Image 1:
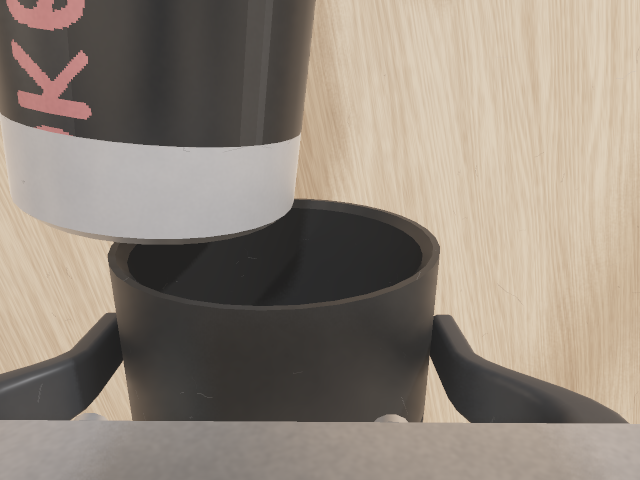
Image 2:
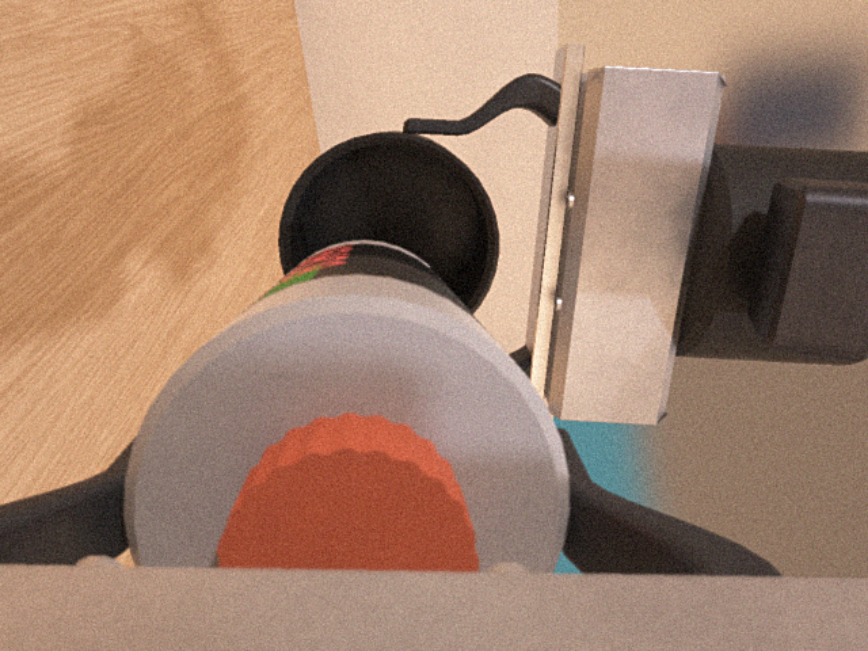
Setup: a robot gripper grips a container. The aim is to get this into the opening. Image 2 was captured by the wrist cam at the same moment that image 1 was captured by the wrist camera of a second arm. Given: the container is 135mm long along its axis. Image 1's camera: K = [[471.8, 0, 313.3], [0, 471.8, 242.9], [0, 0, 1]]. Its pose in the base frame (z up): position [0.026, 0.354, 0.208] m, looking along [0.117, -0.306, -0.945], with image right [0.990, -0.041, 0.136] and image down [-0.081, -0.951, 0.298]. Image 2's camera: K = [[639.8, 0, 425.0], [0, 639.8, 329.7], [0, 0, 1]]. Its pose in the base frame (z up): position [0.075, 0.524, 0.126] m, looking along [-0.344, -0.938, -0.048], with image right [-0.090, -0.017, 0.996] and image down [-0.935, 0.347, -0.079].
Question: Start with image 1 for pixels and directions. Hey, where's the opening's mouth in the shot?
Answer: (277, 236)
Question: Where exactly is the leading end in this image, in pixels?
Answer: (164, 195)
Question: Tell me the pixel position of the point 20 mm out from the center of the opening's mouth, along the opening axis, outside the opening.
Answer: (275, 146)
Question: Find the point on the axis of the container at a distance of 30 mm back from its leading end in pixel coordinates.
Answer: (163, 57)
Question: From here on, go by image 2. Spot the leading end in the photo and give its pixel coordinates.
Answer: (364, 334)
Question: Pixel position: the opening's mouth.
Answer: (389, 248)
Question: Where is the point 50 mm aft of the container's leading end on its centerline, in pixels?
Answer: (361, 375)
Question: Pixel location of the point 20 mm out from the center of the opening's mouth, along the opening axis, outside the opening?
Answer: (386, 260)
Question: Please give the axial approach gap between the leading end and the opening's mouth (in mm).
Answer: 7.6 mm
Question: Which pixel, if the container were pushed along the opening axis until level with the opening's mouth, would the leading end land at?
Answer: (366, 327)
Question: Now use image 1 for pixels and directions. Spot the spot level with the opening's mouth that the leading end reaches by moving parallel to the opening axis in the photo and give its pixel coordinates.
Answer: (167, 227)
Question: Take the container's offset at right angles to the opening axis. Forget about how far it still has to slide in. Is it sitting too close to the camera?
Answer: No
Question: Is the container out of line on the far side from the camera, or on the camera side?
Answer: On the far side from the camera, 12.0 mm.
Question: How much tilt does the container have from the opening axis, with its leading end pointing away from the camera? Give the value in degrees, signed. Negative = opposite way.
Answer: 5
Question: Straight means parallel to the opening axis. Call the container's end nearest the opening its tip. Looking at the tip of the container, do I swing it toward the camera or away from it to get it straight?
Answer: Toward
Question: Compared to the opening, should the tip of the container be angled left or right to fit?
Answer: Right.
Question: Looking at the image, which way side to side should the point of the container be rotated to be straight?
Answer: Right
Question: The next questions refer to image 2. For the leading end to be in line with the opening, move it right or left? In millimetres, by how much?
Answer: right, 8.1 mm
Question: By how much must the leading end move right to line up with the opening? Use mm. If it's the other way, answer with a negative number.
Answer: 8.1
